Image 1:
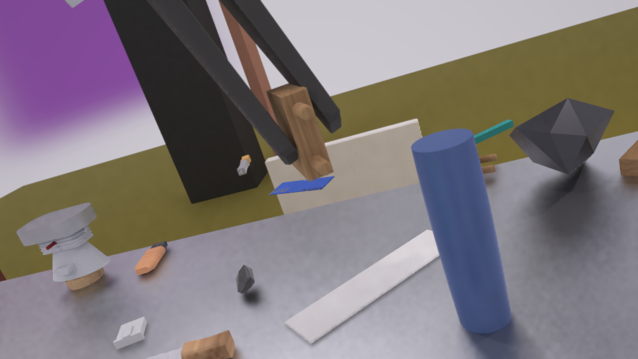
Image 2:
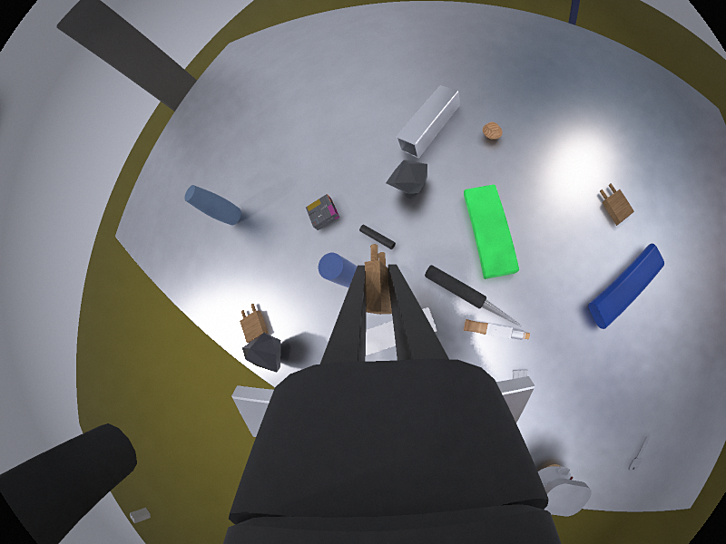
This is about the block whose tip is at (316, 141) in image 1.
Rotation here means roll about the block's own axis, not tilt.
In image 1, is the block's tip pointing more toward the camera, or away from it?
Toward

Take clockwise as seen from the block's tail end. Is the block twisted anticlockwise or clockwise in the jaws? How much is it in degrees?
16° anticlockwise
